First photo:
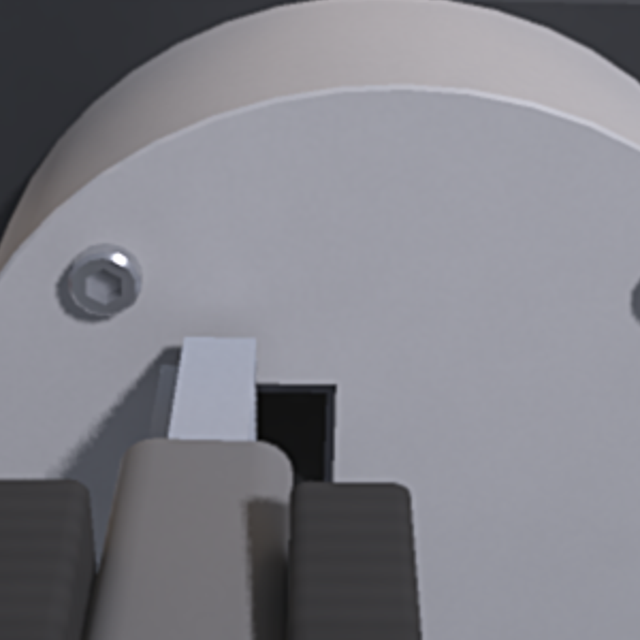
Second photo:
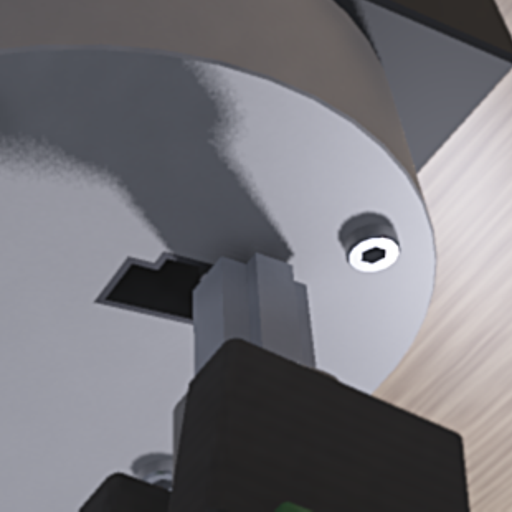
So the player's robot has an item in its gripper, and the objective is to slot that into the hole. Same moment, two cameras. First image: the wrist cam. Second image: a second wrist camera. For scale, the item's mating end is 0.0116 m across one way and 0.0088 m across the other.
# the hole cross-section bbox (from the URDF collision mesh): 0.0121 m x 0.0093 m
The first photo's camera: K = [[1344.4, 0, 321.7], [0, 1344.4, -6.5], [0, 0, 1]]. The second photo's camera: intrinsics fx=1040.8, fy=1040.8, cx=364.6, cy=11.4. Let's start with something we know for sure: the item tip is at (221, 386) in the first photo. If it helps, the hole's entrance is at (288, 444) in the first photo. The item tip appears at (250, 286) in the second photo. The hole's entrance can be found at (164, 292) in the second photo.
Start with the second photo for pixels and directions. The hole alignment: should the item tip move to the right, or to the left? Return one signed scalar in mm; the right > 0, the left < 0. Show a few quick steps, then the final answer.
Tip at (250, 286), hole at (164, 292)
Gap along the axis ≈ 1.7 mm
Pushed straight in, it lands at (248, 274)
Its miss has a component of 85.4 px to the right
Scale that way ≈ 8.51 px/mm
Offset = 85.4 / 8.51 = 10.0 mm
So: -10.0
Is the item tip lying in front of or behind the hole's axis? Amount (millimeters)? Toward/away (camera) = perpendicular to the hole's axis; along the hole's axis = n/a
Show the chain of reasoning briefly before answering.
The second photo: tip at (250, 286), hole at (164, 292)
The first photo: tip at (221, 386), hole at (288, 444)
Let g be the gap along the axis, d the offset away from the second photo's camera, and s the offset to the right in the second photo
s ≈ 10.0 mm
In the second photo it looks 0.3 mm out along the axis: 0.8 g + 0.6 d - 0.03 s = 0.3
In the first photo it looks -5.1 mm out along the axis: 0.61 g - 0.42 d - 0.67 s = -5.1
Solving: g = 1.7 mm, d = -1.3 mm
So: In front, 1.3 mm
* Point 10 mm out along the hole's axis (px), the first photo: (288, 516)
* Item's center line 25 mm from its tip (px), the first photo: (195, 603)
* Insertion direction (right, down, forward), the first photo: [-0.02, -0.33, 0.94]
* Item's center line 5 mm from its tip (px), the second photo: (252, 320)
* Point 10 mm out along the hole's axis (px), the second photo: (168, 366)
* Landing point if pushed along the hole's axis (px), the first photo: (222, 375)
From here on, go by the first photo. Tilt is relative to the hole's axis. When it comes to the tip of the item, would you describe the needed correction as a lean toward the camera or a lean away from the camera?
Away
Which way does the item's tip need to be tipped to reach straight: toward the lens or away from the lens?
Away from the lens, by 4°.
